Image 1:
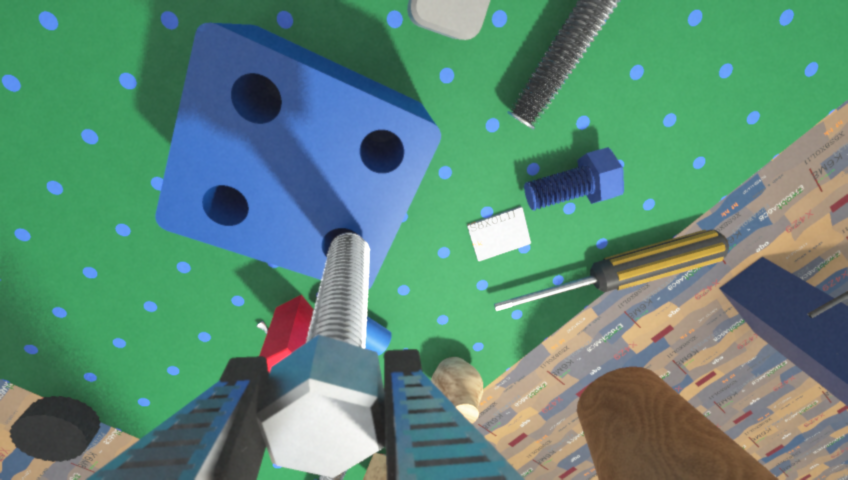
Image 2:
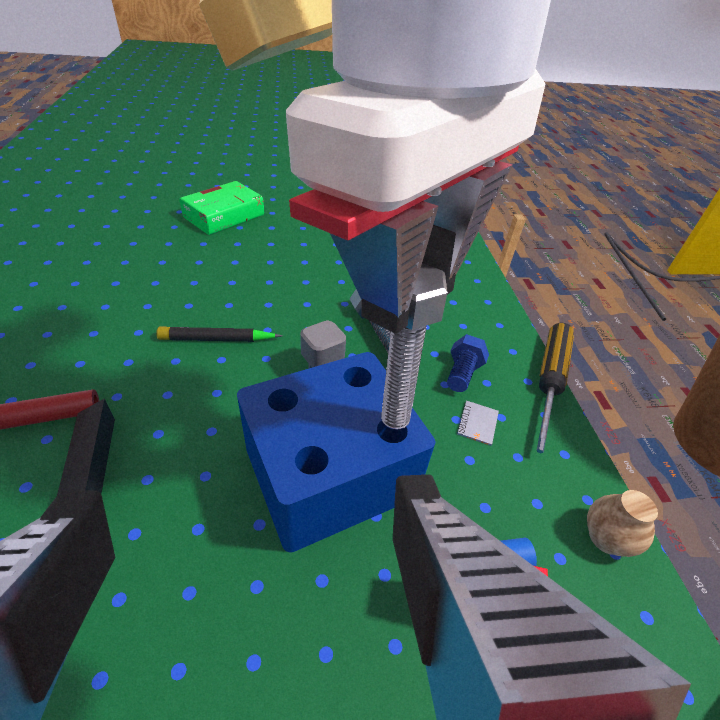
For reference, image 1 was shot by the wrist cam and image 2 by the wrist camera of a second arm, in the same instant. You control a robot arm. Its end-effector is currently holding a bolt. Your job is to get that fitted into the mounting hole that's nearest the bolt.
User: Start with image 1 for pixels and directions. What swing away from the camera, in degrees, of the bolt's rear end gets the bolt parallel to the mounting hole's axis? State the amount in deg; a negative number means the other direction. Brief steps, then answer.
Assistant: If it were straight, the bolt would be seen about 28° from end-on
It's seen about 26° from end-on
Its rear end leans 28 - 26 = 2° toward the camera, so its tip points away from the camera
=> +2
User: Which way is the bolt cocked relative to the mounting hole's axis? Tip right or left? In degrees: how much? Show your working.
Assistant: Tip at [349, 250]
50 mm back along its center line: [338, 323]
If it were straight, that would be at [341, 328]
The difference has a component of 2.8 px left
At about 3.43 px/mm, that's 2.8 / 3.43 = 0.8 mm
Its rear end leans asin(0.8 / 50) = 1° that way, so its tip points right
=> right, 1°
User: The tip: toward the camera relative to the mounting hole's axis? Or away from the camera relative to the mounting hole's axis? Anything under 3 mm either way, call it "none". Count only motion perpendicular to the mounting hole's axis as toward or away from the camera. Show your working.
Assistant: Image 1: tip at [349, 250], mounting hole at [342, 246]
Image 2: tip at [395, 418], mounting hole at [392, 430]
Let g be the gap along the axis, d the offset away from image 1's camera, and s the offset to the right in image 1
s ≈ 3.1 mm
In image 1 it looks 1.1 mm out along the axis: 0.46 g + 0.89 d - 0.02 s = 1.1
In image 2 it looks 6.6 mm out along the axis: 0.61 g - 0.48 d + 0.63 s = 6.6
Solving: g = 6.1 mm, d = -1.9 mm
=> none
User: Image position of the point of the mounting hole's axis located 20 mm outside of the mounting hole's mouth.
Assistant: [338, 270]
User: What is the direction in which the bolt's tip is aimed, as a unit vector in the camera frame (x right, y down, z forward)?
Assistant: [-0.10, -0.41, 0.91]
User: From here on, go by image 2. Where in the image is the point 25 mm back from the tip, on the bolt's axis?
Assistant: [400, 386]
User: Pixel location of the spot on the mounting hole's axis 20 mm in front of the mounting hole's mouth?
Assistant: [397, 406]
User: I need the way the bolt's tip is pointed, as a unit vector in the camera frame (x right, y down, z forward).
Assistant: [-0.04, 0.72, 0.69]
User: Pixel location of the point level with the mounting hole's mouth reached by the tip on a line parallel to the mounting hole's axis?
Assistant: [394, 425]
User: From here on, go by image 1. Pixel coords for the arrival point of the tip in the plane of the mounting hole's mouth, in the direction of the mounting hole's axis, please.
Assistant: [350, 243]
